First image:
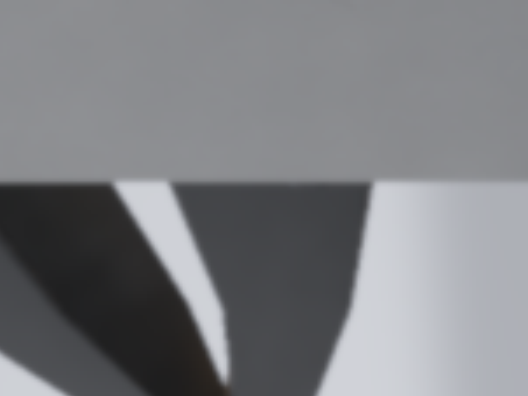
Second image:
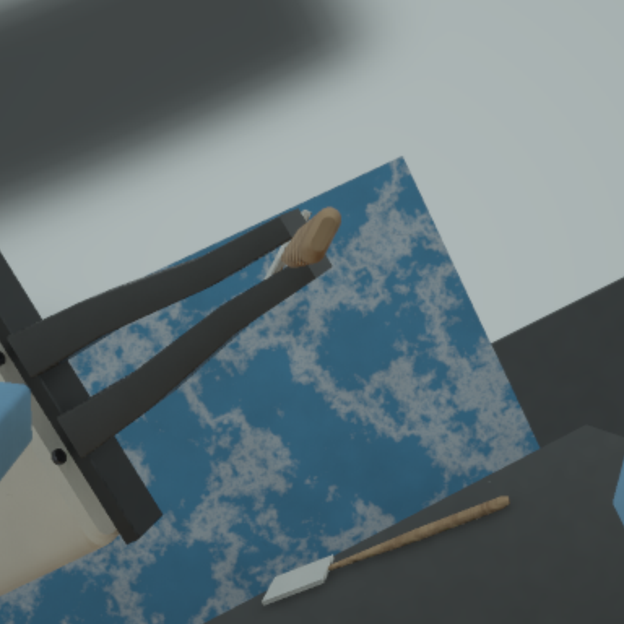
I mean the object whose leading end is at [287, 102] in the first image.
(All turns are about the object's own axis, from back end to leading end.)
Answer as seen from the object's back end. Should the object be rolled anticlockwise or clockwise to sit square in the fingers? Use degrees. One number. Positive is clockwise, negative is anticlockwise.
-32
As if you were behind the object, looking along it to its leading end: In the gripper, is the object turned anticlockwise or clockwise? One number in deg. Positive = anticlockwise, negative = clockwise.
-32
